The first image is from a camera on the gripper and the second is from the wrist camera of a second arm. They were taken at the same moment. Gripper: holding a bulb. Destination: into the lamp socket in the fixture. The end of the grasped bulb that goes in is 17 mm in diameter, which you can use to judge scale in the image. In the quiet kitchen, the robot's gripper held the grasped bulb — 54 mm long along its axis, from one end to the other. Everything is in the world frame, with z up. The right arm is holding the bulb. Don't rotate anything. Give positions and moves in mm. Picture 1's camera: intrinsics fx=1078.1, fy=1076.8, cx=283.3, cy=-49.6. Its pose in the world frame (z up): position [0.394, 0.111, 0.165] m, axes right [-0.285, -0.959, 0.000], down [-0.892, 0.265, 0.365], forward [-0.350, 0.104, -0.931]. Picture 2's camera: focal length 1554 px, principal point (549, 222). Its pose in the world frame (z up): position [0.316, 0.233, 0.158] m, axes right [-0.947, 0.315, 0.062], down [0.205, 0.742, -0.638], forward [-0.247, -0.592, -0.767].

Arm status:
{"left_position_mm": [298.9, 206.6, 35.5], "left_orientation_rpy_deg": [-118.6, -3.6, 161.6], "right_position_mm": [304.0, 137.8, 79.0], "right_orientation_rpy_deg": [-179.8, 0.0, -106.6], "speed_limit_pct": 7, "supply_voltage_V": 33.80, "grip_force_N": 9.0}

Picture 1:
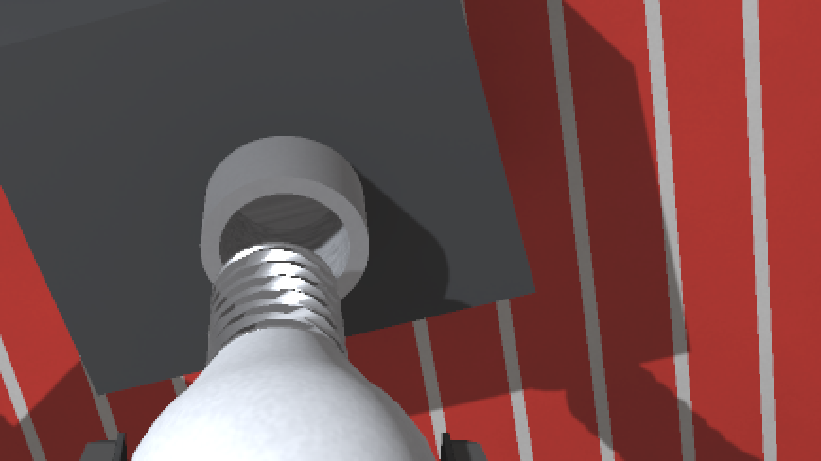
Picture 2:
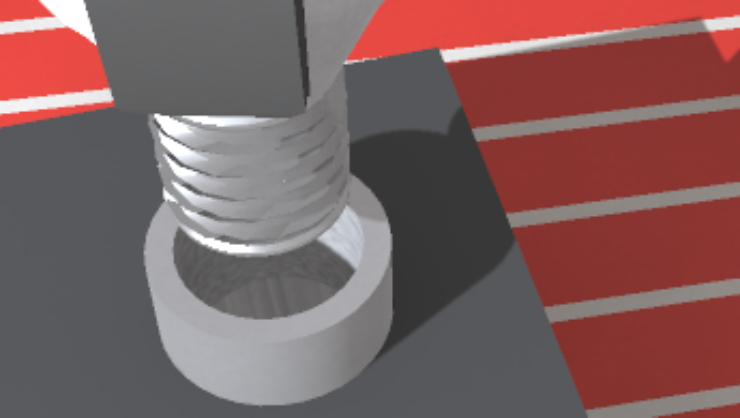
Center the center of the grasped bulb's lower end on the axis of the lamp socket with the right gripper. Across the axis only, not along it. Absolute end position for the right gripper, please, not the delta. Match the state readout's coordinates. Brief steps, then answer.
Now at [304.0, 137.8, 79.0]
Move by [-0.4, -1.3, 0.0]
x: 304.0 - 0.4 = 303.6
y: 137.8 - 1.3 = 136.5
z: 79.0 + 0.0 = 79.0
=> [303.6, 136.5, 79.0]
